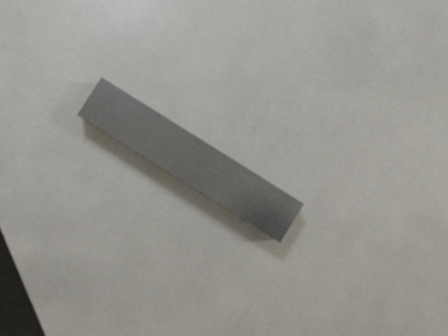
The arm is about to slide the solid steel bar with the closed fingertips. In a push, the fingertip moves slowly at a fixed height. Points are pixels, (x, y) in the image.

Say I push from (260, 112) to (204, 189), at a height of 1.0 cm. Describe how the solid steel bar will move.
It slides, and turns clockwise by about 20° (seen from above).
